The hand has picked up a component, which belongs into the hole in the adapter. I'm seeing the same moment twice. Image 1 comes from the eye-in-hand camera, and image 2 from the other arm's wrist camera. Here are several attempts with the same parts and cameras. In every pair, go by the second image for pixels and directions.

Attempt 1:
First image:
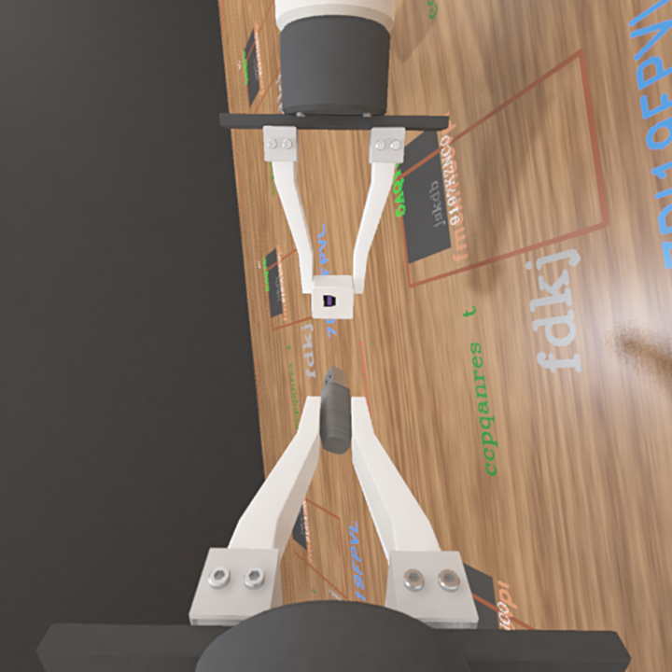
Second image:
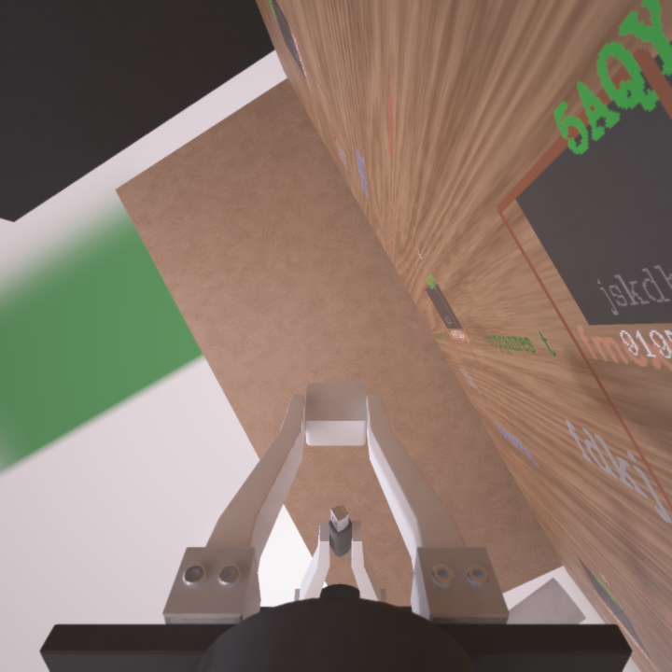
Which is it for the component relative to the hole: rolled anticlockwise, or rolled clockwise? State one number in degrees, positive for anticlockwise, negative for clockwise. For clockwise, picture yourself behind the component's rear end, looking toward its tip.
-29
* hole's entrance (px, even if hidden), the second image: [331, 428]
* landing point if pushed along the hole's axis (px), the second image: [340, 429]

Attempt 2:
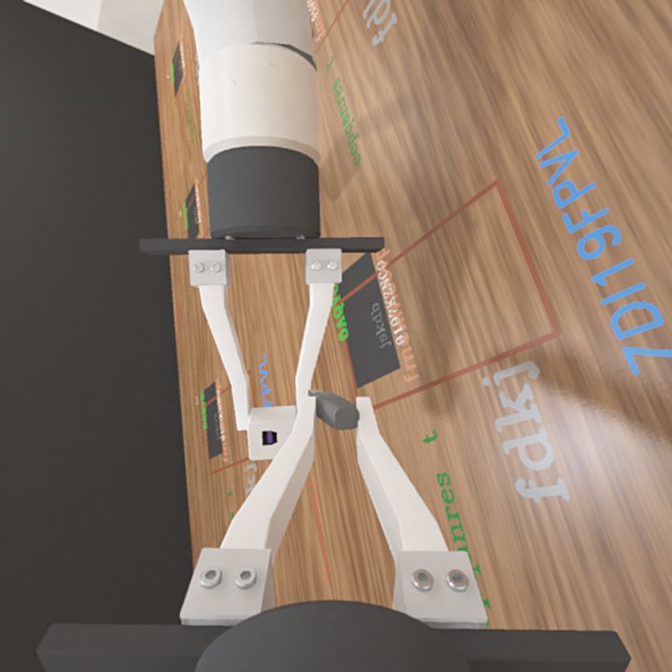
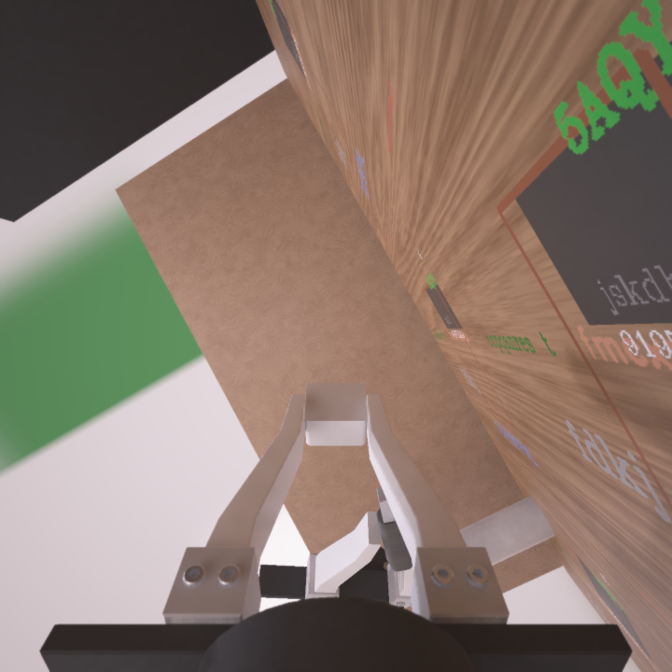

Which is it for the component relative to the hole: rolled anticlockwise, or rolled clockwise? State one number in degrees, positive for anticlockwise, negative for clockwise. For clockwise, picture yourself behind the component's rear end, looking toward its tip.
-4
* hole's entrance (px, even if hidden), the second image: [331, 428]
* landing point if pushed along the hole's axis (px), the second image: [388, 479]
